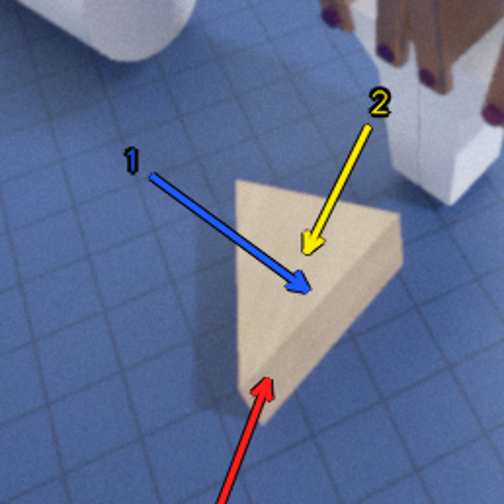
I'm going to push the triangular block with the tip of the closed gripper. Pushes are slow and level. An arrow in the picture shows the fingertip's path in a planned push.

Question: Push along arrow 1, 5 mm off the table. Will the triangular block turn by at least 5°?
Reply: Yes.
